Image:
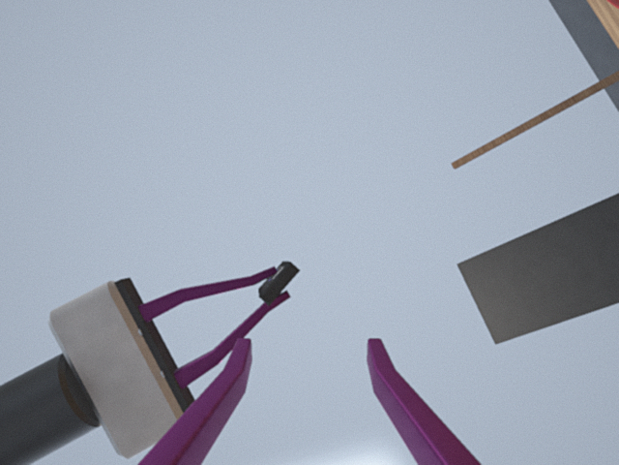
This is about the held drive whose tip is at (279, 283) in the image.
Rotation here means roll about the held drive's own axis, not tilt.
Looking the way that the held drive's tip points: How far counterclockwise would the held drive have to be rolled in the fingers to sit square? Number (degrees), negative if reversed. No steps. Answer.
20.5
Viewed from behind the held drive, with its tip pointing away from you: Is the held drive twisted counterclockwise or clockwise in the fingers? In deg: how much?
clockwise, 20.5 degrees
